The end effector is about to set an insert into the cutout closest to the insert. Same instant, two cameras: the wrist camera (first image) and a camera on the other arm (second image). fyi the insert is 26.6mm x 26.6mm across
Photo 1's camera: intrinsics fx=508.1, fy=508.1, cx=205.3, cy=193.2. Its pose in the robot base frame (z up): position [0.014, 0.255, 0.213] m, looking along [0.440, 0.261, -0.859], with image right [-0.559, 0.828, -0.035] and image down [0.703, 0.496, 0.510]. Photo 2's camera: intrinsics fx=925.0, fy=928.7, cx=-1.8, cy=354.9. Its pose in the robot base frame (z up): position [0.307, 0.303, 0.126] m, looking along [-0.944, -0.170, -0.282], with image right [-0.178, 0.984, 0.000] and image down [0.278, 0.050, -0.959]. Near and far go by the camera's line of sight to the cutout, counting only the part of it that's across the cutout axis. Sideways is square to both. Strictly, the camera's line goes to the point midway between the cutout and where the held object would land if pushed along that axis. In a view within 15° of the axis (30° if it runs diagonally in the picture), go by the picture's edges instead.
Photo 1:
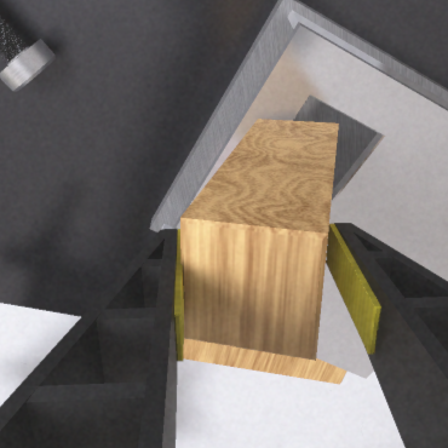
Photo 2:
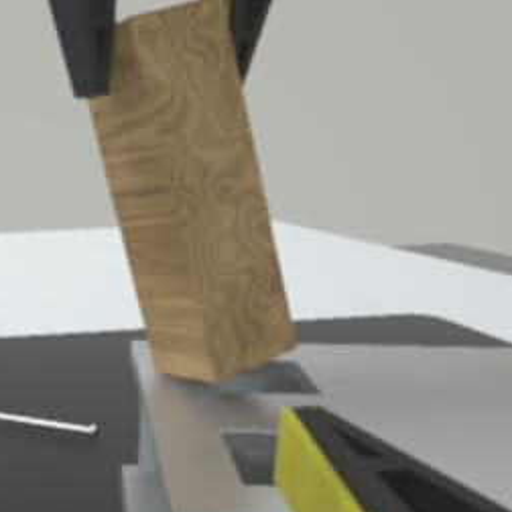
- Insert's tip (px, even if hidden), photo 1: (295,158)
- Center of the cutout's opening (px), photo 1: (322,151)
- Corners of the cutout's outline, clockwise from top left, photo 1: (310,96), (383,136), (332,200), (263,166)
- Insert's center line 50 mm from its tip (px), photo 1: (276,213)
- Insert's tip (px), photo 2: (224,361)
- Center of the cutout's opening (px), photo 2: (252,374)
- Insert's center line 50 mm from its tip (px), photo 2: (181,175)
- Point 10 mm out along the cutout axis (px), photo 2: (255,339)
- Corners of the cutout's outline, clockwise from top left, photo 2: (189,357), (296,360), (323,394), (204,391)
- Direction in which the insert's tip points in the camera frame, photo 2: [0.27, 0.94, 0.21]
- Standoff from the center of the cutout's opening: 5.0 mm
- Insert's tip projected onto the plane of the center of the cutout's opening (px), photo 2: (223,379)
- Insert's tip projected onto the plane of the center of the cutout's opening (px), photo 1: (293,152)
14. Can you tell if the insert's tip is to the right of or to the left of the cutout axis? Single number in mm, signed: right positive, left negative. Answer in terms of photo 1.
-9.4
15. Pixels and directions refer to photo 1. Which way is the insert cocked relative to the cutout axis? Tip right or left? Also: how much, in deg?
Right, 9°
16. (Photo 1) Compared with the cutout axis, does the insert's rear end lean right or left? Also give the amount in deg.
Left, 9°
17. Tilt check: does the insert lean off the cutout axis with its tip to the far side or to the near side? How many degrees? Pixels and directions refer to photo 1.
Far side, 14°
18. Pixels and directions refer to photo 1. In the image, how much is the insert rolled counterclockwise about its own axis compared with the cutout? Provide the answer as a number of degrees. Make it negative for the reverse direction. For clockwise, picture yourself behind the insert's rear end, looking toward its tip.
29
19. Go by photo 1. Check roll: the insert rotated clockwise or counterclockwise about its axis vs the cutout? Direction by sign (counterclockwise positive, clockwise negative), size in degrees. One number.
29
